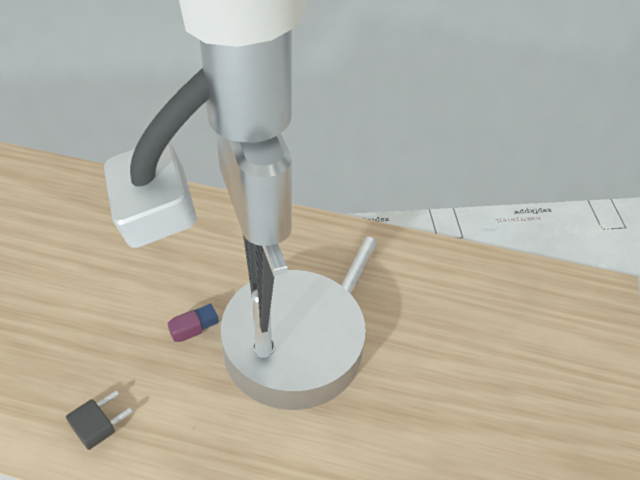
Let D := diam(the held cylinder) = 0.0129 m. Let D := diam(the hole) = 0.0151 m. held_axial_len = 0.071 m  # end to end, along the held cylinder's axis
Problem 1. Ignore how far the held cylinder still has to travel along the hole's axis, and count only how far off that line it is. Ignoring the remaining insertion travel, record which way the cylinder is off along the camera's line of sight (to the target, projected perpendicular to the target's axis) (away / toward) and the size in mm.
Toward, 6.2 mm

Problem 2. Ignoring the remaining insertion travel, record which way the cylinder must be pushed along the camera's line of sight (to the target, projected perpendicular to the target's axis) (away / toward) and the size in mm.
Away, 6.2 mm
